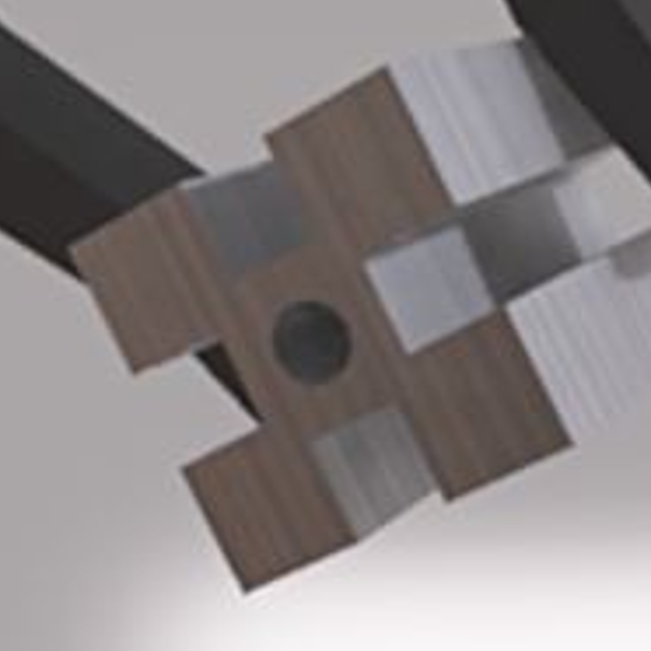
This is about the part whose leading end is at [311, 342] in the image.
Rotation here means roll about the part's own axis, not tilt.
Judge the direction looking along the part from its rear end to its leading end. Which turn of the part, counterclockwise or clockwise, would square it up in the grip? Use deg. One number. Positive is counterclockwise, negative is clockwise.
-14
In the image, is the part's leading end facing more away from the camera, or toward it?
toward
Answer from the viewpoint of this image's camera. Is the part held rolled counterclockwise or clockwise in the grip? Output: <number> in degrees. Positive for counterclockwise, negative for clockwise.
-14
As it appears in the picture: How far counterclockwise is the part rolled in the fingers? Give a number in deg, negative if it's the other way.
-14
